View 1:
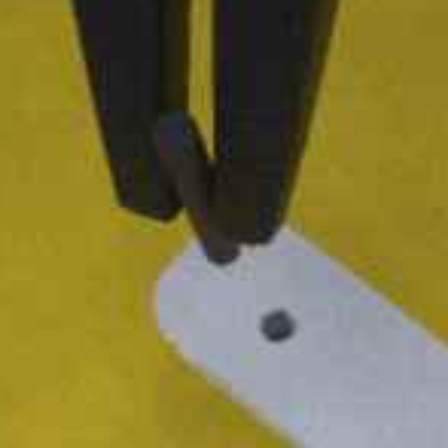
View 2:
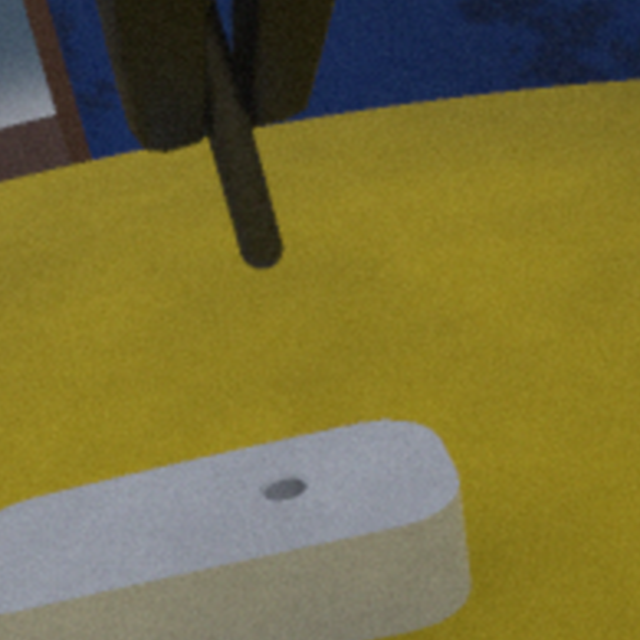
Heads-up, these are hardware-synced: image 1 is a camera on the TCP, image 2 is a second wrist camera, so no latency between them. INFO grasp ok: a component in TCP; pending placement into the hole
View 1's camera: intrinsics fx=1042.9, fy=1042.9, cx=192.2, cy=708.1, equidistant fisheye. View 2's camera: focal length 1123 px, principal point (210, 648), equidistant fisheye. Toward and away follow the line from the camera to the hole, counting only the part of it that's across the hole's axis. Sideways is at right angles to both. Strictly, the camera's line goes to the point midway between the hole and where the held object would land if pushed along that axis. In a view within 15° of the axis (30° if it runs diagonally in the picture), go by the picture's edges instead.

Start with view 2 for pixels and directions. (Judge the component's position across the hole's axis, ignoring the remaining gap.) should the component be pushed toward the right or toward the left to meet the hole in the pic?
toward the left
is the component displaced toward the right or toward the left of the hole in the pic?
toward the right
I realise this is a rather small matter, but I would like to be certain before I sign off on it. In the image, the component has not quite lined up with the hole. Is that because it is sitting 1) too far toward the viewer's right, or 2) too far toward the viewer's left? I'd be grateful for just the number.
1
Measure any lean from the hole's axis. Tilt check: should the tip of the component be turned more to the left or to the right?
left
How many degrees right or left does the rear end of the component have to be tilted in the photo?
2° right.
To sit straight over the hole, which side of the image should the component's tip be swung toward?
Left
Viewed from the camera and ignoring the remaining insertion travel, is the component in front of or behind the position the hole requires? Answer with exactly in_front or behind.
behind
